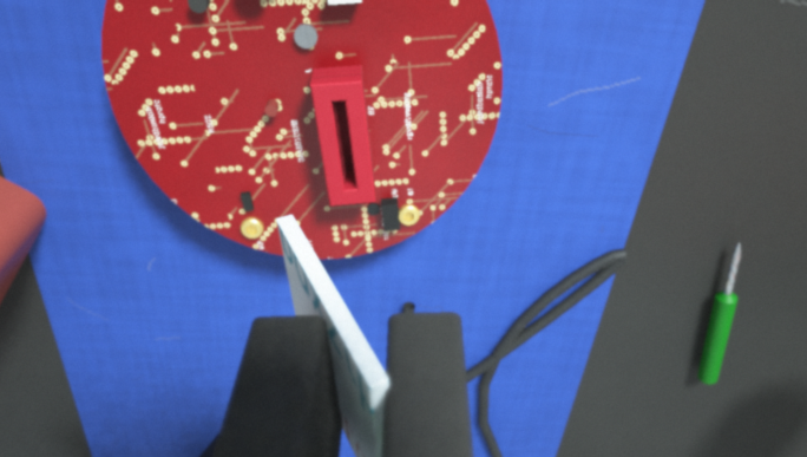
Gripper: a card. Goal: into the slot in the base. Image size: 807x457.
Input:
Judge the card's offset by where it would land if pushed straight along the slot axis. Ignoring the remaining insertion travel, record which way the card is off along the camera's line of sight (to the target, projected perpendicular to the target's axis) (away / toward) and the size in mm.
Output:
Toward, 15.1 mm
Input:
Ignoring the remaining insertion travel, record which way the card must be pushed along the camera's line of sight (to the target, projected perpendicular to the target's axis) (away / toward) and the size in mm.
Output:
Away, 15.1 mm
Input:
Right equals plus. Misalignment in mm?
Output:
-6.2 mm
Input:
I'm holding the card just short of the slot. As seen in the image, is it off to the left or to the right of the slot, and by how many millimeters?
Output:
To the left, 6.2 mm
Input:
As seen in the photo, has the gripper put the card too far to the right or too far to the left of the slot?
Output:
It has put it too far to the left.
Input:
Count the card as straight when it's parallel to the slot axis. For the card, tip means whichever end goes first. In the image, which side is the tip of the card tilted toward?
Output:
Left
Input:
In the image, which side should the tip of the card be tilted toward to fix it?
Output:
Right
